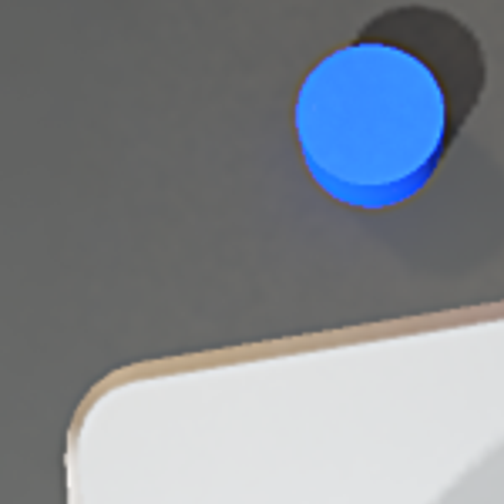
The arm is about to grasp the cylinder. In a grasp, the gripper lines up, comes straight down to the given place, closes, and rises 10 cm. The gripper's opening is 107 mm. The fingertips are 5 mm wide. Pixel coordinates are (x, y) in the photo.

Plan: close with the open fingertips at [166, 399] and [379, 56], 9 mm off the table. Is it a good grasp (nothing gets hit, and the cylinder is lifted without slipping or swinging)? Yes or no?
No
